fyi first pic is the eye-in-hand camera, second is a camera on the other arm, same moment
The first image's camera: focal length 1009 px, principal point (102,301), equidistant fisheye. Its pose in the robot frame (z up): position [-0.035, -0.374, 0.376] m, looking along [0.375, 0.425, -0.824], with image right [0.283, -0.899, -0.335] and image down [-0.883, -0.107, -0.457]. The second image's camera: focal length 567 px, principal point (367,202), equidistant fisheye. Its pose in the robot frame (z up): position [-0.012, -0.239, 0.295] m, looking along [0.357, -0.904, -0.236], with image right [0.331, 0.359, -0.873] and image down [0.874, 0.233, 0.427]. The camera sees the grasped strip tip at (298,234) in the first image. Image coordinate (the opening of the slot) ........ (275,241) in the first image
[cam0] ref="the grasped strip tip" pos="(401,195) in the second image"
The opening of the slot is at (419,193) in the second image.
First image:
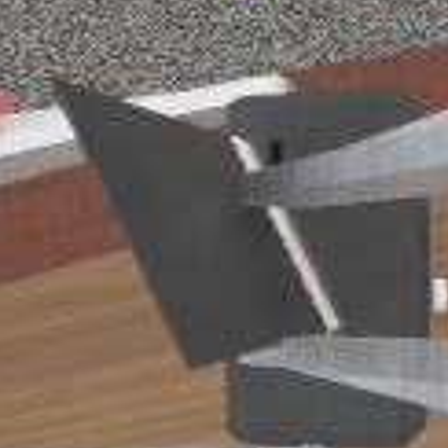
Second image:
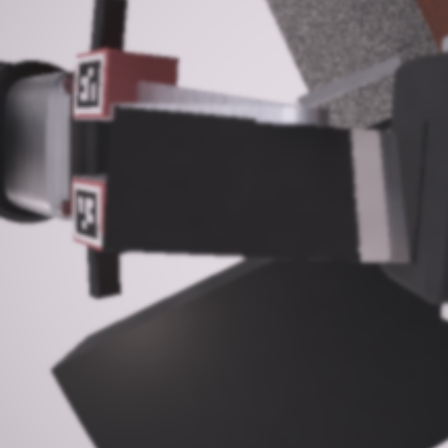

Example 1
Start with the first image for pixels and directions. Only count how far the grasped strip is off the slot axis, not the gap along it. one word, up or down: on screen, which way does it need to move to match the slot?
down

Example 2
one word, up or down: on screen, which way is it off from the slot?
up

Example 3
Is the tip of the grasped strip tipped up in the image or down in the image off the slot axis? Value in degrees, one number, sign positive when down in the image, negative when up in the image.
-2

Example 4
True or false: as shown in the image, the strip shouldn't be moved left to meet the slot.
False

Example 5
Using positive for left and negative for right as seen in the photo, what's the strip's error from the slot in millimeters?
-4 mm

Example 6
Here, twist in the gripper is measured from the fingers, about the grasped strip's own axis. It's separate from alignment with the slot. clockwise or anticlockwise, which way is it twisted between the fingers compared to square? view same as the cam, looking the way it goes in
anticlockwise

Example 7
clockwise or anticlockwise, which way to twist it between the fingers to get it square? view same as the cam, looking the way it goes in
clockwise

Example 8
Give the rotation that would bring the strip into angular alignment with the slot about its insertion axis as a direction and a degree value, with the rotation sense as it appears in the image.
clockwise 27 deg
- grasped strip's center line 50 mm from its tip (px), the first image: (151,221)
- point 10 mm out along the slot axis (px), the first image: (255,237)
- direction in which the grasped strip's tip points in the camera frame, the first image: [0.44, -0.04, 0.90]
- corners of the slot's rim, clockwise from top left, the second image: (423,121), (427,121), (415,264), (412,262)
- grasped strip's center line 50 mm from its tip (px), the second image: (145,177)
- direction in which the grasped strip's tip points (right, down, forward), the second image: [0.92, 0.06, 0.39]
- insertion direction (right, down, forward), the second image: [0.93, 0.03, 0.37]
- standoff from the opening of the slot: 2 mm
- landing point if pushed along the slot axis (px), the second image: (411,195)
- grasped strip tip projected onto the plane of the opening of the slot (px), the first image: (301,235)

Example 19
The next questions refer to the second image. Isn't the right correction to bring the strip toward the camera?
Yes

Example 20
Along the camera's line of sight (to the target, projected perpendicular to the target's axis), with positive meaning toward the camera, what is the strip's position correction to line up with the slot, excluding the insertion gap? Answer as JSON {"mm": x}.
{"mm": 4}
